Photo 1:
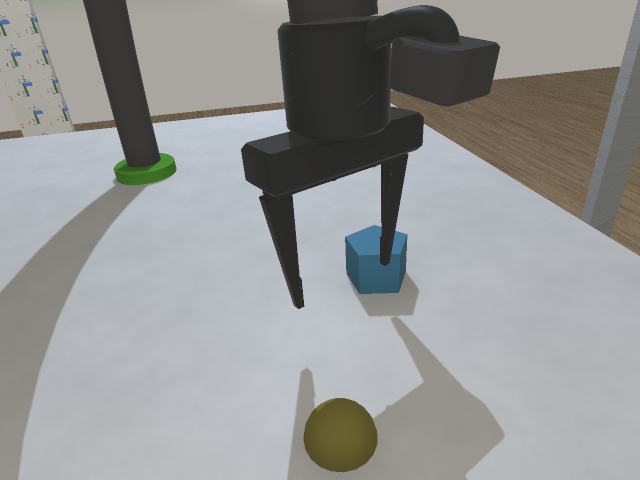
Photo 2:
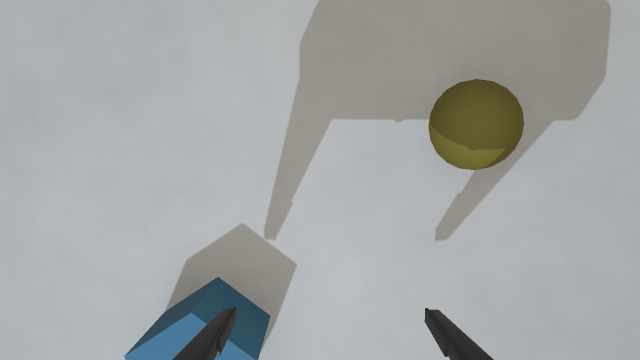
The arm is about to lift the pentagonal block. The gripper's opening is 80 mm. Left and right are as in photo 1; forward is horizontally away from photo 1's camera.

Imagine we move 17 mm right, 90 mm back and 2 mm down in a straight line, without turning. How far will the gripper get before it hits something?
All the way
